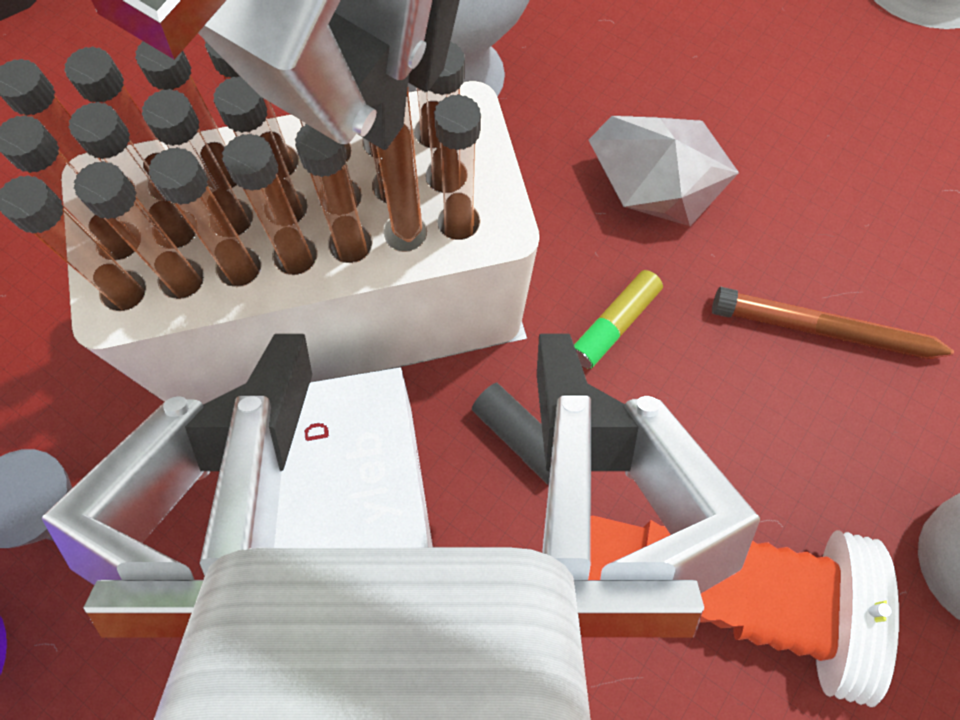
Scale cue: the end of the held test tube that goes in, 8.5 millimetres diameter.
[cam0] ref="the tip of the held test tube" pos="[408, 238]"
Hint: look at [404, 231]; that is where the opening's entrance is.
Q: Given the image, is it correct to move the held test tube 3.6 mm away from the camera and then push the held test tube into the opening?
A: Yes. It's already straight, so go ahead.
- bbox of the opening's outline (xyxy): [383, 213, 426, 250]
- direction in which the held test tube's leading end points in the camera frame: [-0.02, 0.32, 0.95]
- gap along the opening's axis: 2.1 mm
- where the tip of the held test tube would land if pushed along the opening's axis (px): [409, 242]
